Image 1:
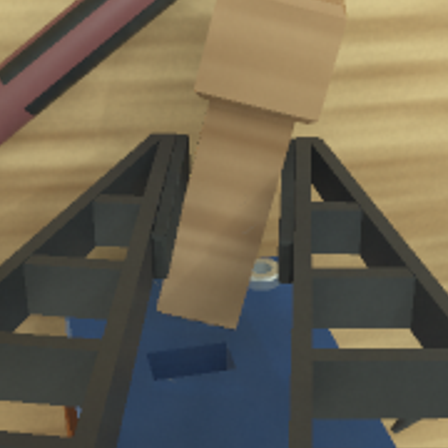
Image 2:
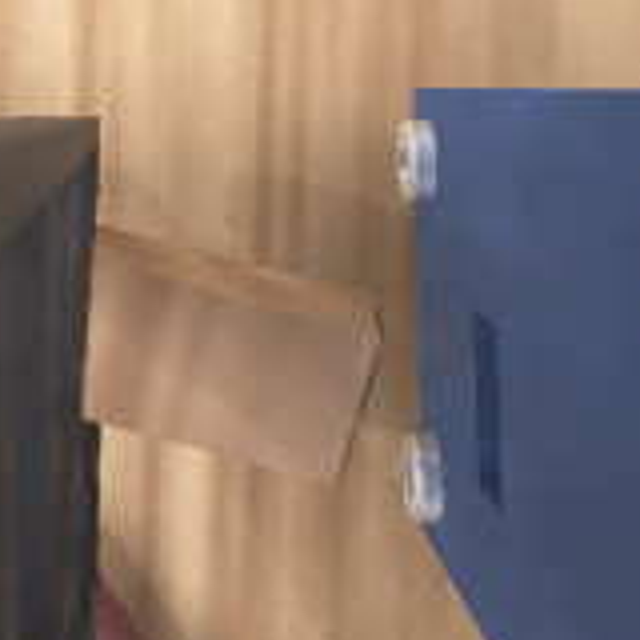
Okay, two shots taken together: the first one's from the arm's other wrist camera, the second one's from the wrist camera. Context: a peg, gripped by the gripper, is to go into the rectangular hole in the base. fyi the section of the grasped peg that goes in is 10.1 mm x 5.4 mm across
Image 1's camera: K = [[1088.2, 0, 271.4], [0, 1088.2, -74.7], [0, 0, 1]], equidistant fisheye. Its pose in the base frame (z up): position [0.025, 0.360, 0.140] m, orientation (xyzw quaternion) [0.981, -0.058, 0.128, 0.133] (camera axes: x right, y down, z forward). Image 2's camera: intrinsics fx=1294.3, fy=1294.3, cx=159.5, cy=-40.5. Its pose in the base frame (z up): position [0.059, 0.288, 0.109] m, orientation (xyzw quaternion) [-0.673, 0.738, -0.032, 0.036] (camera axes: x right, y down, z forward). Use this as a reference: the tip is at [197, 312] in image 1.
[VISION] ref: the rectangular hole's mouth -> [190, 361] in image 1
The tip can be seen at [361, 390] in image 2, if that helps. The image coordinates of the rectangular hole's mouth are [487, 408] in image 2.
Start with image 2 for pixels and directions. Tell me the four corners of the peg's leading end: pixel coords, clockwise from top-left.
[378, 306], [384, 341], [343, 476], [339, 435]
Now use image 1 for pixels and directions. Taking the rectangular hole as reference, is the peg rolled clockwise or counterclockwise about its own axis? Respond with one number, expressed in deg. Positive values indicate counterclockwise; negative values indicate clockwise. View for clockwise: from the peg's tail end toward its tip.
-17
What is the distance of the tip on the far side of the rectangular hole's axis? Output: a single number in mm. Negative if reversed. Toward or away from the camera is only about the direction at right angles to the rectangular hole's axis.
0
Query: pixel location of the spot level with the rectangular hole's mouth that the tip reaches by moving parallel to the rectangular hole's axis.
[198, 359]
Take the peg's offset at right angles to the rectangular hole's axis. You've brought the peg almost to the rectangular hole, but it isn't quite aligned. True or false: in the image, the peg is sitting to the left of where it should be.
False
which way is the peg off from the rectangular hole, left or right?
right
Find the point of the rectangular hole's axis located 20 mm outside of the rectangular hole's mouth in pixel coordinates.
[186, 230]
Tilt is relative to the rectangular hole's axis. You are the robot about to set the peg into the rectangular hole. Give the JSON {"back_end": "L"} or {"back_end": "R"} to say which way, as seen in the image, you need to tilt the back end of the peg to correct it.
{"back_end": "L"}
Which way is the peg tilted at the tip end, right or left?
Left
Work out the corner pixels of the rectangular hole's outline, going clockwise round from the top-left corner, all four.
[145, 352], [225, 342], [236, 368], [154, 380]
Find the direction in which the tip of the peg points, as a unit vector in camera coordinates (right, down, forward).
[-0.25, 0.95, 0.18]
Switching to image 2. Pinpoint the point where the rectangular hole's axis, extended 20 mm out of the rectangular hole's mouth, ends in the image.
[160, 407]
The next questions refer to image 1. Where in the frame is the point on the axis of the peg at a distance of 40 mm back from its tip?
[276, 18]
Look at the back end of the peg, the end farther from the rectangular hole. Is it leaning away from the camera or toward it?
Away
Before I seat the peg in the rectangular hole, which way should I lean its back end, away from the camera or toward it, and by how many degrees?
Toward the camera, by 3 degrees.
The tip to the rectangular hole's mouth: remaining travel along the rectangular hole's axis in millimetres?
8 mm
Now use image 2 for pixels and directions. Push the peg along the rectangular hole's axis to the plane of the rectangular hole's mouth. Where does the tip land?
[486, 390]
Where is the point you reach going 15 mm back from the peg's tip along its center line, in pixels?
[124, 328]
